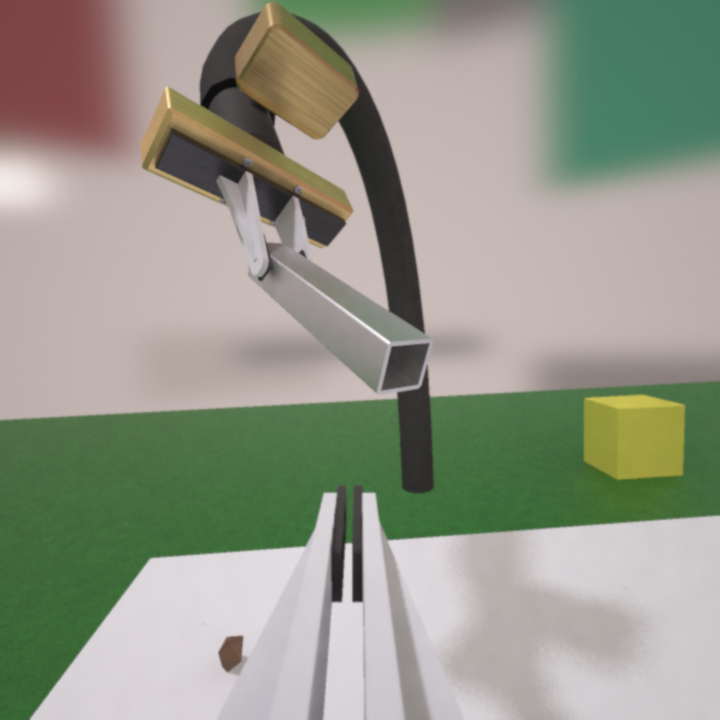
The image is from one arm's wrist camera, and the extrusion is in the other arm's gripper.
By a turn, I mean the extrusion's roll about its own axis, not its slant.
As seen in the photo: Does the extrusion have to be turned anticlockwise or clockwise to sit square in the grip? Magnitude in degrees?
18° clockwise
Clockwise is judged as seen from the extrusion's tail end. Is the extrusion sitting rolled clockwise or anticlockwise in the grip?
Clockwise
